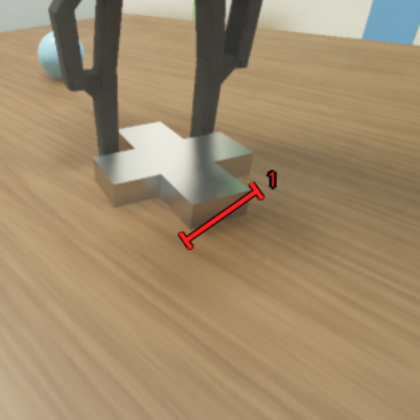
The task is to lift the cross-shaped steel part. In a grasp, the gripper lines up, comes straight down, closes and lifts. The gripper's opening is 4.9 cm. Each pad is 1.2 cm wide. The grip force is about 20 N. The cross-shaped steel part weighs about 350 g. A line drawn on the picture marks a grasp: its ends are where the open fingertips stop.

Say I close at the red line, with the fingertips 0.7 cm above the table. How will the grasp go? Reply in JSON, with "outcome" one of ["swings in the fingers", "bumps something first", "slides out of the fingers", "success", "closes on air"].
{"outcome": "slides out of the fingers"}
